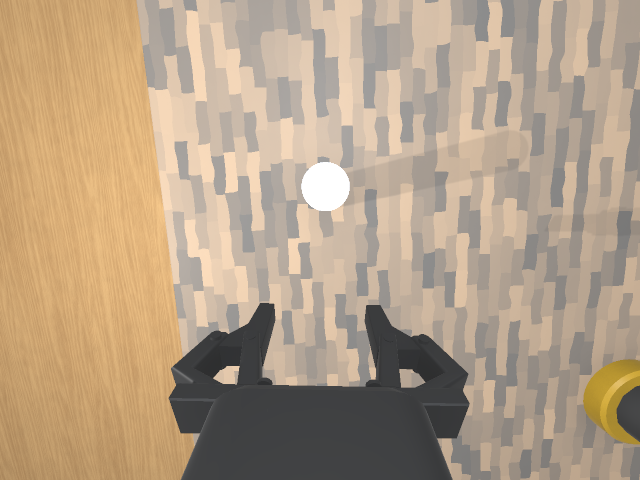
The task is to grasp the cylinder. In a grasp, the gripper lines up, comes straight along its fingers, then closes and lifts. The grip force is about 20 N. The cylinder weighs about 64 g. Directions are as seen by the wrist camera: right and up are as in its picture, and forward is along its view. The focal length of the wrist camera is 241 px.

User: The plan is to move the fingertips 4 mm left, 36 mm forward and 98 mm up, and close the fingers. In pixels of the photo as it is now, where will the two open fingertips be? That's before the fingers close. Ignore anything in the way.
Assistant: (279, 154) and (350, 155)

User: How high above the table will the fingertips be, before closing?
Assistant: 81 mm

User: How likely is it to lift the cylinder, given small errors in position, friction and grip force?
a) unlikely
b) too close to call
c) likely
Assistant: a

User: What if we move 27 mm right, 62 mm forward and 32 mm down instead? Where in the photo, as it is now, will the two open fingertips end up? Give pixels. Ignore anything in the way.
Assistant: (323, 328) and (384, 329)

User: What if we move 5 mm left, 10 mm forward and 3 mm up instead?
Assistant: (269, 301) and (353, 302)

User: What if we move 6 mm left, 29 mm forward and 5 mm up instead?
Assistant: (274, 292) and (348, 293)

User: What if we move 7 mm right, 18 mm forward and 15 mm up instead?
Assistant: (292, 279) and (371, 280)

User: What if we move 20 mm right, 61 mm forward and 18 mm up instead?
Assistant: (313, 266) and (375, 267)

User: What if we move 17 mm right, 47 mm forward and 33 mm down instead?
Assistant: (310, 337) and (376, 338)

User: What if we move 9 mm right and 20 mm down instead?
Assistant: (291, 348) and (381, 350)

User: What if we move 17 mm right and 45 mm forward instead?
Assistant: (310, 293) and (377, 294)
